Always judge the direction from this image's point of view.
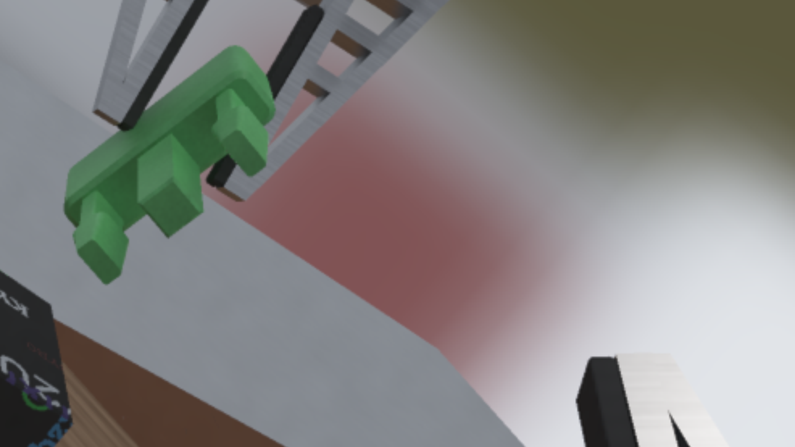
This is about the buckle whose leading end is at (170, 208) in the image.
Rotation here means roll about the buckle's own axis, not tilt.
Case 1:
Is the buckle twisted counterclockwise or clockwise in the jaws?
clockwise
